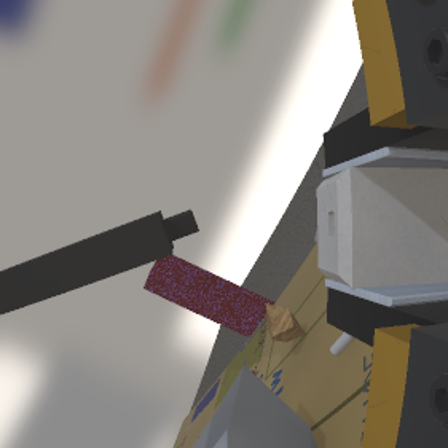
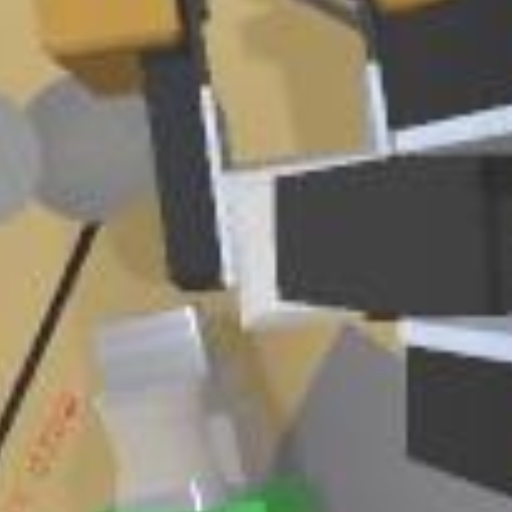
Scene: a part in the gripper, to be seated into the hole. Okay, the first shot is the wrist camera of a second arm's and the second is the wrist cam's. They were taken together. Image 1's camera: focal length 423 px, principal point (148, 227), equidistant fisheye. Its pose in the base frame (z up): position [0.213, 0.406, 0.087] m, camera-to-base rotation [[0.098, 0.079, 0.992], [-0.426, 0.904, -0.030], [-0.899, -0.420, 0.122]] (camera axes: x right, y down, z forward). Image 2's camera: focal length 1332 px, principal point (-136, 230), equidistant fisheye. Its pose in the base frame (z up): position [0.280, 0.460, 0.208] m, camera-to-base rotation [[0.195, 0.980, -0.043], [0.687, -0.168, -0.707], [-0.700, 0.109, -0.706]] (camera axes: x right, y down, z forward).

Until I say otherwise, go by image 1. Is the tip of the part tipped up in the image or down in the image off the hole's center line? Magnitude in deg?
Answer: up, 19°

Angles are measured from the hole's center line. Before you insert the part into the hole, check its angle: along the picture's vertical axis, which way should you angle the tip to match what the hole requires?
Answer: Down

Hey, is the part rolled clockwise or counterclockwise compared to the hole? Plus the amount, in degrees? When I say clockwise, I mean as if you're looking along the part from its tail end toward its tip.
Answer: Hard to tell from this view: probably between 22° clockwise and 11° counterclockwise. I'd look again from closer, or from another side.

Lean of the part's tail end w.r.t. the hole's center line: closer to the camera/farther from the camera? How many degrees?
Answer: closer, 4°

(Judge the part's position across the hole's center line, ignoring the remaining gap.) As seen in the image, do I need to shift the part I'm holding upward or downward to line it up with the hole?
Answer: downward

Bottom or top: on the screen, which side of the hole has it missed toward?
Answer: top

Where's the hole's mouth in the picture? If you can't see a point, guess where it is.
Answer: (331, 223)

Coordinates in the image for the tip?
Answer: (195, 219)

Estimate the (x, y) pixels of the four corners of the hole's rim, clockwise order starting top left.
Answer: (327, 211), (334, 210), (334, 236), (328, 235)

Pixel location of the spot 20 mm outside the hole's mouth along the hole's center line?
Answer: (215, 225)

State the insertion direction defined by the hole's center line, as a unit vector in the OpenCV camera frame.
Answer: [0.99, -0.02, -0.17]

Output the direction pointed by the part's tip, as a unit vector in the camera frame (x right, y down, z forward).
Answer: [0.93, -0.35, -0.09]

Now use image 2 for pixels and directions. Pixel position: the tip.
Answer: (292, 238)

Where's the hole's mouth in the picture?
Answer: (302, 219)

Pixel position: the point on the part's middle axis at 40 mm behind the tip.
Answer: (466, 233)

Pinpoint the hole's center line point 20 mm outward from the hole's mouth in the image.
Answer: (303, 236)

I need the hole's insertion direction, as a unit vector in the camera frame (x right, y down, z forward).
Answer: [0.32, -0.10, 0.94]

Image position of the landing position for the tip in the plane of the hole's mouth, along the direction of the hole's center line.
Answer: (293, 217)

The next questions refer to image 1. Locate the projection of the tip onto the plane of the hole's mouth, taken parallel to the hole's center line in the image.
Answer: (331, 217)
